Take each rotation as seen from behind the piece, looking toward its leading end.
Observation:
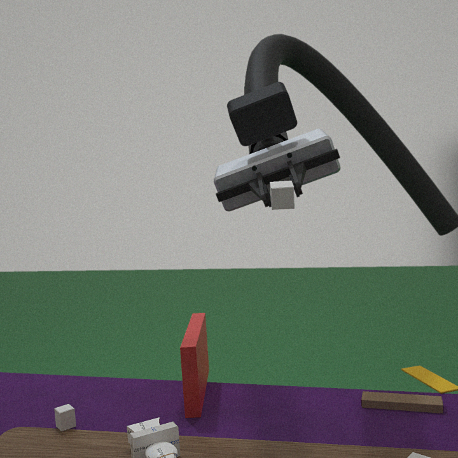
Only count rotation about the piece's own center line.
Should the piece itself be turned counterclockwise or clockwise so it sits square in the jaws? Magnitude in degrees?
Clockwise, 17°
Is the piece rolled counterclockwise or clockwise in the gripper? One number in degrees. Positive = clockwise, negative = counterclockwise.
-17
